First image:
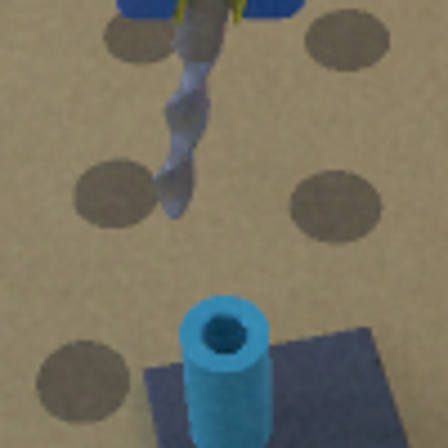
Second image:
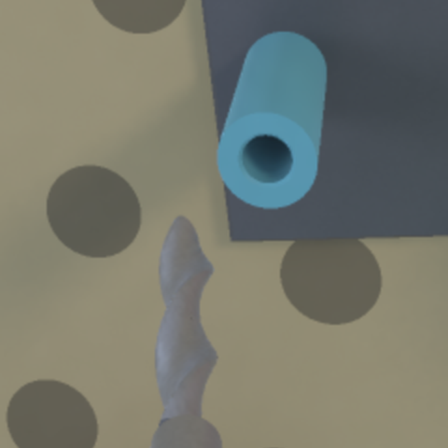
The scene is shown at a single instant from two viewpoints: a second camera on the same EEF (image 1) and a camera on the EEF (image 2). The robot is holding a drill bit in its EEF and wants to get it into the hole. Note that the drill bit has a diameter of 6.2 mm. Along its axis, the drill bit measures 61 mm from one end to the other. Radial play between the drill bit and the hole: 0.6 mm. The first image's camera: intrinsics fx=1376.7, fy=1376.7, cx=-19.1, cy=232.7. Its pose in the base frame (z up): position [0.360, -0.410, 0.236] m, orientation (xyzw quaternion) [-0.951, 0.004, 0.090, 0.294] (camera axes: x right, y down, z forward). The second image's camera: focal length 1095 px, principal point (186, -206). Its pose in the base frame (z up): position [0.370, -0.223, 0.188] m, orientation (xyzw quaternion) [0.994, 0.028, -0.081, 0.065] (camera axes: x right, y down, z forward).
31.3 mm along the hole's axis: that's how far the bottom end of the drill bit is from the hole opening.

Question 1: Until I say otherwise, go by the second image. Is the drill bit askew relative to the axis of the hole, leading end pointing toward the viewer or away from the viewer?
Away

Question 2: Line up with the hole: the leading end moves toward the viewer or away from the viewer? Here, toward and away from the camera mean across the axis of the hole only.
Away

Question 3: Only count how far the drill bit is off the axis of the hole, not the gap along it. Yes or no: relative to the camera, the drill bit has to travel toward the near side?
No

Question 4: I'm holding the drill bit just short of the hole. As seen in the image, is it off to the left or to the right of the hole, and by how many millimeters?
To the left, 7.4 mm

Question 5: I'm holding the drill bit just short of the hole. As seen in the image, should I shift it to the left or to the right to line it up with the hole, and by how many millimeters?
To the right, 7.4 mm

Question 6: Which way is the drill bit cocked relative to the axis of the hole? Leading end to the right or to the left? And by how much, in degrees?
Left, 9°
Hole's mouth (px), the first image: (224, 333)
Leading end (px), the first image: (169, 204)
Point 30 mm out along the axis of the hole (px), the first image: (217, 230)
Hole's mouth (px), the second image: (266, 160)
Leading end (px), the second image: (186, 239)
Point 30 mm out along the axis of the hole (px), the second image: (243, 275)
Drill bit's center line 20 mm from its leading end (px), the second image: (186, 345)
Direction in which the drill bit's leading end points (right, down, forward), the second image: [0.00, -0.12, 0.99]
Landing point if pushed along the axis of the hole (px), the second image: (222, 126)
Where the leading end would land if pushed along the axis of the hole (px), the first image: (181, 312)
